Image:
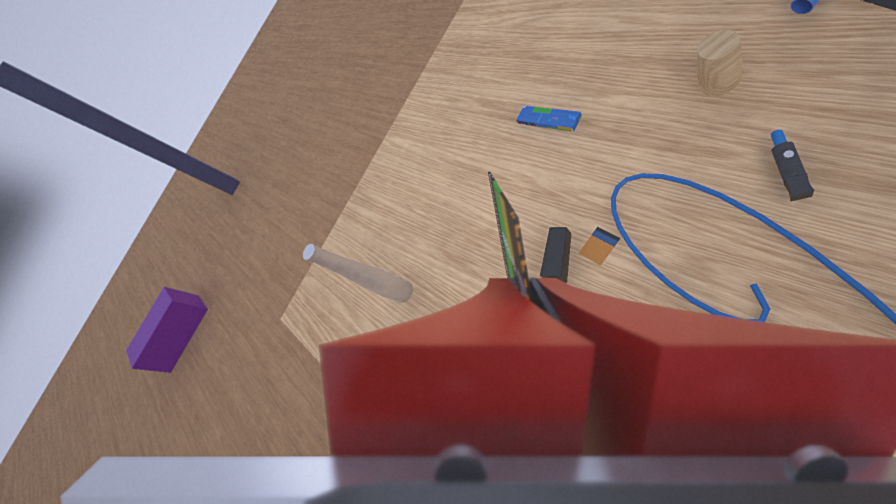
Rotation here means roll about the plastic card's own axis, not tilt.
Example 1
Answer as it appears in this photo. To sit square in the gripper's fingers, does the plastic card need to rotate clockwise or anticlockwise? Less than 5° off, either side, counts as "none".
clockwise

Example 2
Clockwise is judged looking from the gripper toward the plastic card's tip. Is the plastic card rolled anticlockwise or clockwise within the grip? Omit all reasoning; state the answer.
anticlockwise

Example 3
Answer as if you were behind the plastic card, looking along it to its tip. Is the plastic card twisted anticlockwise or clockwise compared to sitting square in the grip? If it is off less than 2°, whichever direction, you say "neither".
anticlockwise

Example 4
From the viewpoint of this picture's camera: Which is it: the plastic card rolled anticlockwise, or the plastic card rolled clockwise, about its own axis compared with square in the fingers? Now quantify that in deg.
anticlockwise, 12°
